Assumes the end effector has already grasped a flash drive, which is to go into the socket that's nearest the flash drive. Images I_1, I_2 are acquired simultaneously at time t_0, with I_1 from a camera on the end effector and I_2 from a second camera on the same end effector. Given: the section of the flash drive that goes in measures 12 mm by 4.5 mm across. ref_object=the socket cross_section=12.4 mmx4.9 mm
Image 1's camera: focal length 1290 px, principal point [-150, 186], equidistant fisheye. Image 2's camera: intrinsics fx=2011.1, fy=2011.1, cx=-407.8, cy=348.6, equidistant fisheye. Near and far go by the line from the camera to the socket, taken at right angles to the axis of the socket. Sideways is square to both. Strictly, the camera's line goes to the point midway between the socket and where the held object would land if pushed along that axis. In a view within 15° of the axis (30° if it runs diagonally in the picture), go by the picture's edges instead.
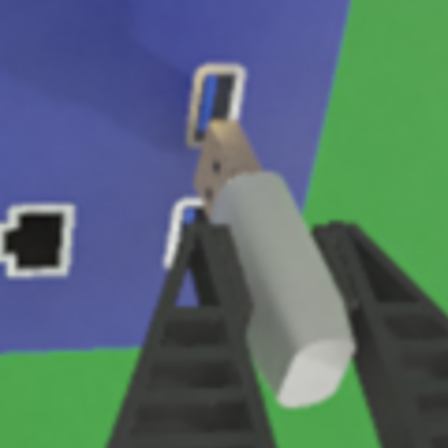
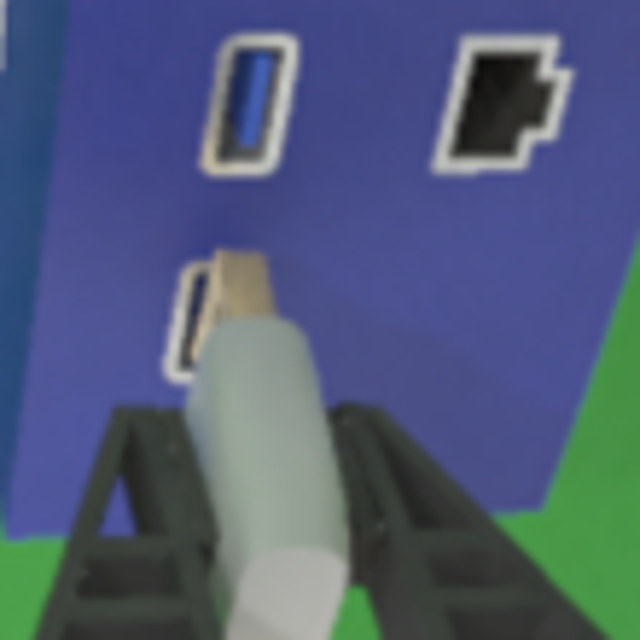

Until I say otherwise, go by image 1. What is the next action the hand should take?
Swing the flash drive's rear end 5 degrees left and 6 degrees toward the camera, pivoting on its leading end. Turn it 3 degrees counterclockwise, as seen from its rear end. Shift the flash drive 0.2 cm right and 0.5 cm toward the camera. Then guide it straight in.

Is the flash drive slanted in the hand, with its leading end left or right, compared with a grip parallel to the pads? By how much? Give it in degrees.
left, 8 degrees
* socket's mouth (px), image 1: [214, 107]
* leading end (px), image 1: [214, 151]
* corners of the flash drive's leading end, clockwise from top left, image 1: [207, 121], [237, 118], [220, 180], [192, 183]
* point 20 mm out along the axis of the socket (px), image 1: [247, 201]
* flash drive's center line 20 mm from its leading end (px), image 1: [262, 254]
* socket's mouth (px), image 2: [209, 321]
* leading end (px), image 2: [227, 304]
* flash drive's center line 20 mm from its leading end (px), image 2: [254, 443]
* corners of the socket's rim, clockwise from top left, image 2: [193, 271], [243, 270], [223, 369], [175, 371]
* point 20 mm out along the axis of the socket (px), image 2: [259, 469]
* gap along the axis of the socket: 0.4 cm
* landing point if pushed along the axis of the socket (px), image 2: [218, 279]
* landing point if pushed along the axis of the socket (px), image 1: [209, 135]

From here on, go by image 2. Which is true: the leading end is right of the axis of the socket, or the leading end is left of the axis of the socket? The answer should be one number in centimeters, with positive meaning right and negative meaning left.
0.2

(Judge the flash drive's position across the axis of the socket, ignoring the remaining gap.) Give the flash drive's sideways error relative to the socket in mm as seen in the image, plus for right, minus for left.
+2 mm
